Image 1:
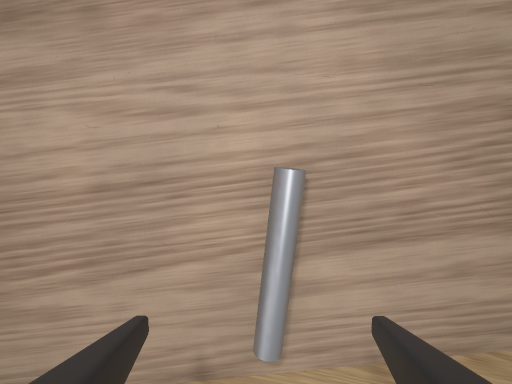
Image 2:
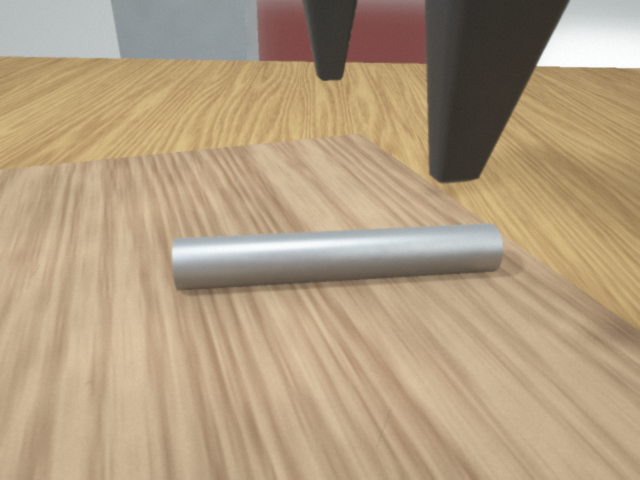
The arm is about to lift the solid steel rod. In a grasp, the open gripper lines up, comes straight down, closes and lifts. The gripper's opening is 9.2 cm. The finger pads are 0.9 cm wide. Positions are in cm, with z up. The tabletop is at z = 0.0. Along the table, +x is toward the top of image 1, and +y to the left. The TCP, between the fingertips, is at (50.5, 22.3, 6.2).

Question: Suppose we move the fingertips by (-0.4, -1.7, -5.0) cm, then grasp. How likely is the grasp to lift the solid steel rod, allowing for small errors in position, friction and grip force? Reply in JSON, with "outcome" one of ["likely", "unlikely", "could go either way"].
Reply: {"outcome": "could go either way"}

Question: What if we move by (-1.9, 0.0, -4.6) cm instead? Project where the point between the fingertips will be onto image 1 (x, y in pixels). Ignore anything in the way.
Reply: (259, 308)

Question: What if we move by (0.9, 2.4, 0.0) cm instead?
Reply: (201, 303)

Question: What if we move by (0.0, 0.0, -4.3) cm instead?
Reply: (259, 279)
